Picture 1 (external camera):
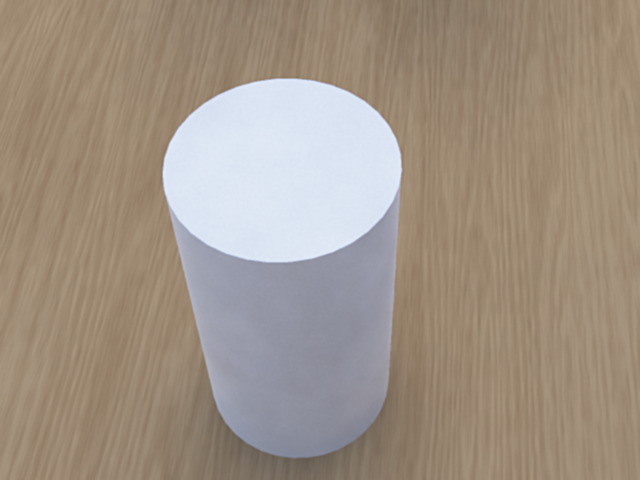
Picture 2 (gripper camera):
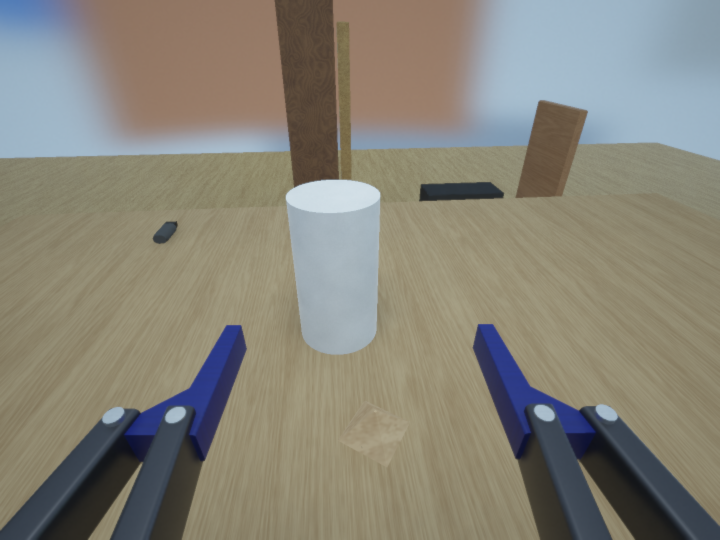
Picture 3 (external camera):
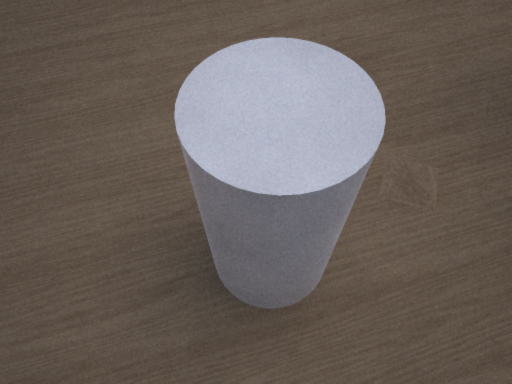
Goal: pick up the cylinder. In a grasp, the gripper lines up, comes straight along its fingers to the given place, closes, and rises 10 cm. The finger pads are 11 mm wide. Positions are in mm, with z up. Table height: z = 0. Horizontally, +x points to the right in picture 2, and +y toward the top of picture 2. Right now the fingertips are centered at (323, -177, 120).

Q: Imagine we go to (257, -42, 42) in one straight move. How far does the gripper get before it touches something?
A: About 140 mm
